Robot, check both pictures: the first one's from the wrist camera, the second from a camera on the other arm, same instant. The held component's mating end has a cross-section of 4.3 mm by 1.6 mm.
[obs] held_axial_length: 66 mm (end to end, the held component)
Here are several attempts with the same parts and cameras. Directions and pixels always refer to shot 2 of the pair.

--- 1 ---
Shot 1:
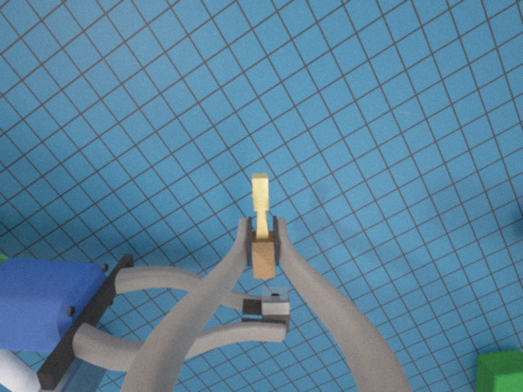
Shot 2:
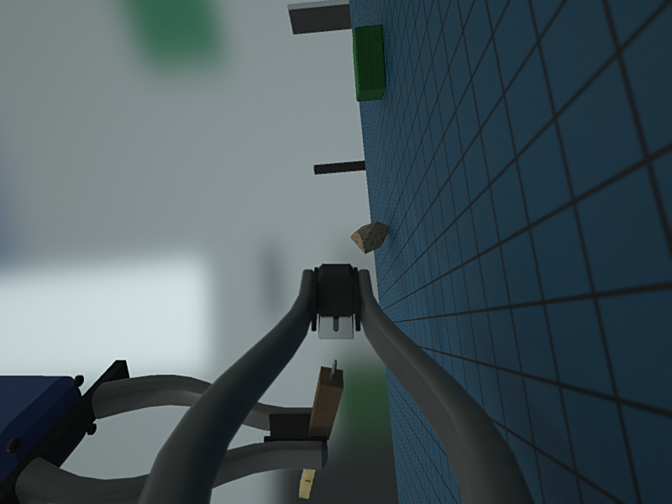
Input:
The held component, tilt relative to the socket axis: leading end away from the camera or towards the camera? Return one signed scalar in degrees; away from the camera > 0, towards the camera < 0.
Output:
1

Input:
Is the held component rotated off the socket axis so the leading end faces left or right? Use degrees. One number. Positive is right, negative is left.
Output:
12

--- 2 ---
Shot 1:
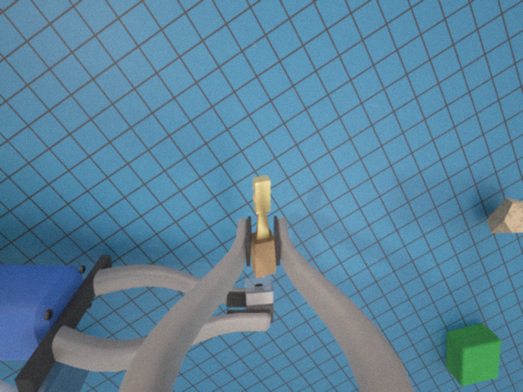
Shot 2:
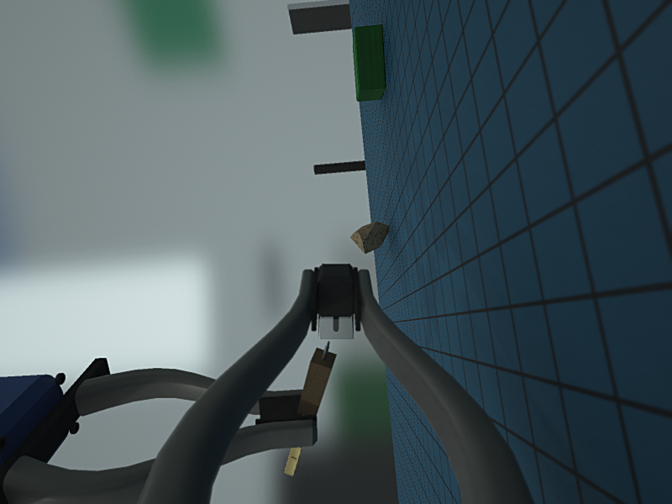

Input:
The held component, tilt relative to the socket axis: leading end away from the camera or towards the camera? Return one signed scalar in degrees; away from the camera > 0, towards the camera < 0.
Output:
2

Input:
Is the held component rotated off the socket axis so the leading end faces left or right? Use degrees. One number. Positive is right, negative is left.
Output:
15

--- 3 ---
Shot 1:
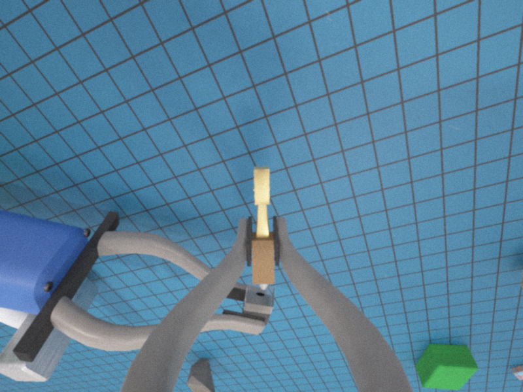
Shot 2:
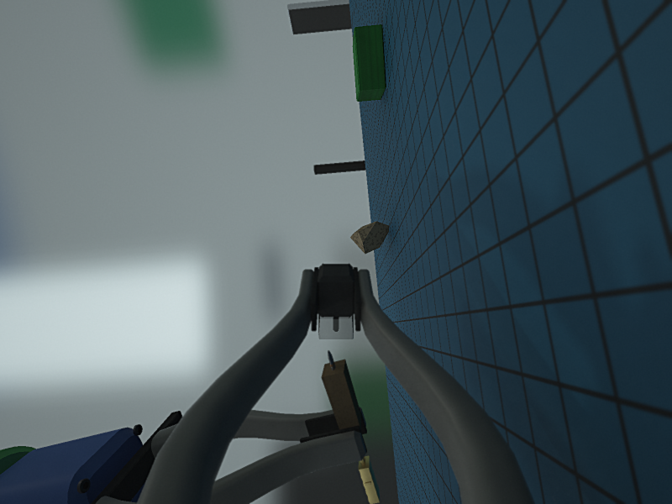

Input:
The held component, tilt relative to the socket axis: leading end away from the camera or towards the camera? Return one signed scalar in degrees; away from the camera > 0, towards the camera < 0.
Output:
11

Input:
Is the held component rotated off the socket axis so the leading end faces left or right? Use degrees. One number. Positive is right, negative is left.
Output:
-17

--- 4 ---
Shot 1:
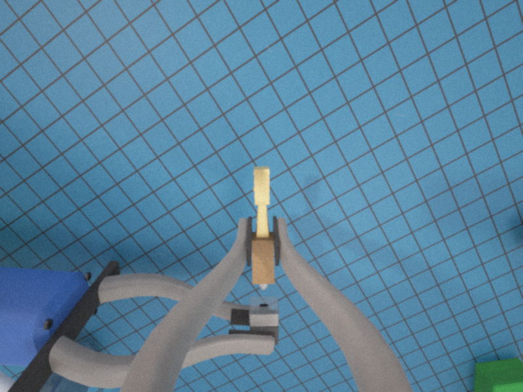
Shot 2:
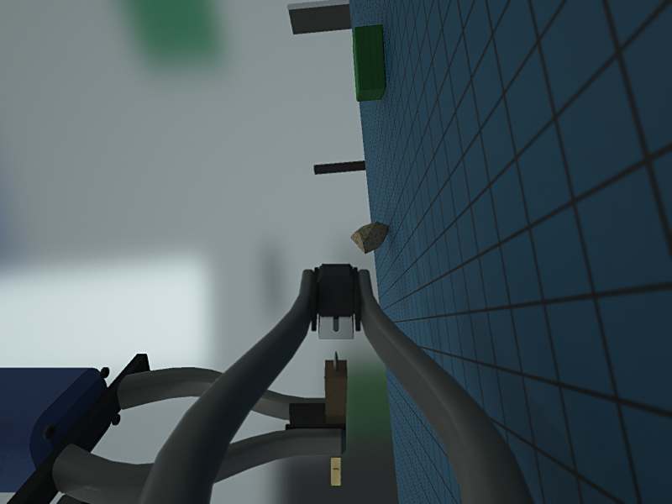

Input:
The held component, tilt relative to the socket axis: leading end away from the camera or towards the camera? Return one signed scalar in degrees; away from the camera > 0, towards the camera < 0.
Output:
0

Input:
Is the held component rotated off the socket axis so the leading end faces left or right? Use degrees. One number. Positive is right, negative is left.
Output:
0
